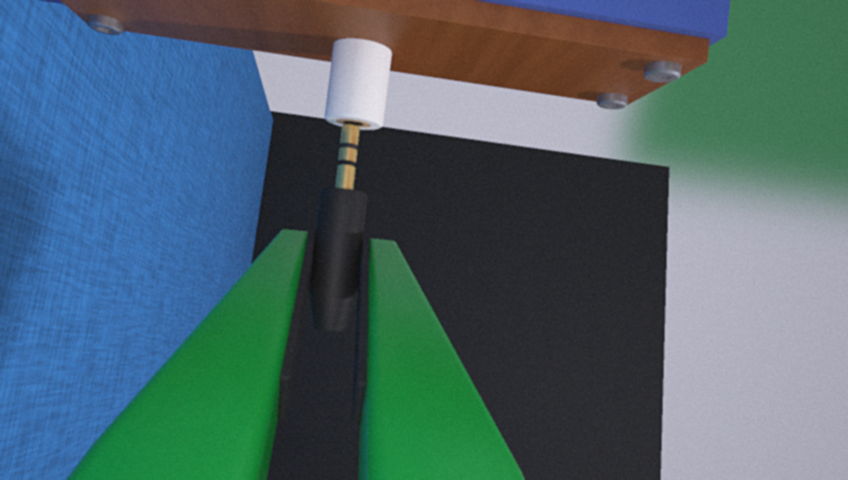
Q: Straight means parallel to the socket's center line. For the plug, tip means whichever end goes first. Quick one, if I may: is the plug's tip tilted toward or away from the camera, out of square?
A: Away

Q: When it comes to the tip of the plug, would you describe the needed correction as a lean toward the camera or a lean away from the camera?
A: Toward
